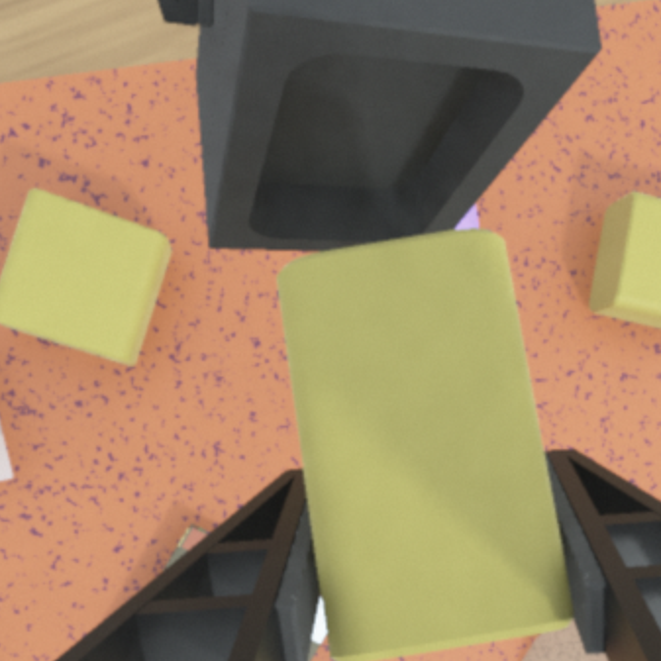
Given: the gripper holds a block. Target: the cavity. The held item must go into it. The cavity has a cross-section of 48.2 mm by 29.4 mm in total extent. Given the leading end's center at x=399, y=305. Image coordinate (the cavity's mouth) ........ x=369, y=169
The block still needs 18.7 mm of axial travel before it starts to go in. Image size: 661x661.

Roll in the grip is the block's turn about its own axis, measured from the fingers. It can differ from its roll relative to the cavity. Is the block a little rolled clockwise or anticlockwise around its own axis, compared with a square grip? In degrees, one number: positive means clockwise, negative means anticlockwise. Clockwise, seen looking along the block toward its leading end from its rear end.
-0.8
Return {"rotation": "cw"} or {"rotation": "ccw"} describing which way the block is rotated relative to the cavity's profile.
{"rotation": "ccw"}
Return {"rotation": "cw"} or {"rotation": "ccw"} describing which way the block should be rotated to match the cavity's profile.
{"rotation": "cw"}
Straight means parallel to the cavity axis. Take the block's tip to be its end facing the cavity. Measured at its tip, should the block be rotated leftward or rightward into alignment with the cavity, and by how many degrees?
Rightward, 3.0°
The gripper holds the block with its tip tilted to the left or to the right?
The tip is tilted to the left.
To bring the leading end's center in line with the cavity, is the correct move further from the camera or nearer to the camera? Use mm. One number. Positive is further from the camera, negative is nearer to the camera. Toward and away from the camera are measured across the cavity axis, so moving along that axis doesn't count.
-4.1
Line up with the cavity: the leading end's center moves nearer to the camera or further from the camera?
nearer
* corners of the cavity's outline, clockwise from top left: x=293, y=47, x=541, y=75, x=416, y=243, x=244, y=237
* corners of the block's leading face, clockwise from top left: x=276, y=259, x=497, y=222, x=482, y=335, x=331, y=360
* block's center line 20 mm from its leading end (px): x=421, y=442
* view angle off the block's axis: 70.8 degrees
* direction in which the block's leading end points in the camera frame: [-0.16, -0.98, 0.15]
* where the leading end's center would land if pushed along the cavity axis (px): x=385, y=181
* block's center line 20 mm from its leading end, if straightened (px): x=414, y=443
